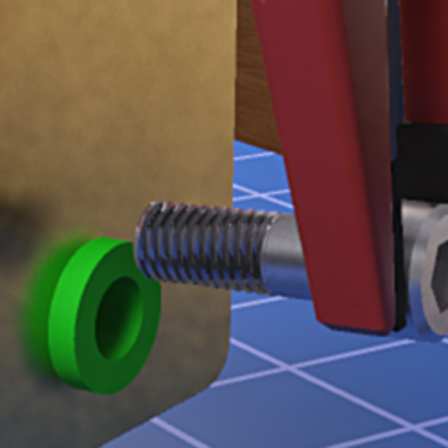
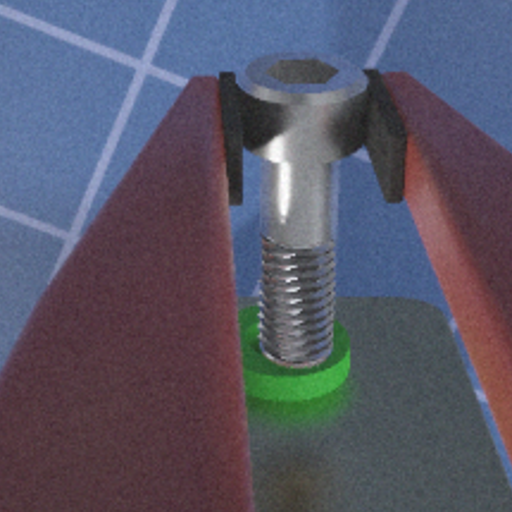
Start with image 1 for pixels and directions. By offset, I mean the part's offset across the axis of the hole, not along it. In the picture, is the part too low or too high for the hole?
It's too high in the picture.

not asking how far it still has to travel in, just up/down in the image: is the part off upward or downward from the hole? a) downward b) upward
b

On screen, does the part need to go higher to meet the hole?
No

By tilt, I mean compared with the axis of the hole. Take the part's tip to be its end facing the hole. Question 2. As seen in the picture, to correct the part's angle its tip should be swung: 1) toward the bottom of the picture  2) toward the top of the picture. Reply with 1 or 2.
2

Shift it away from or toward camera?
Away
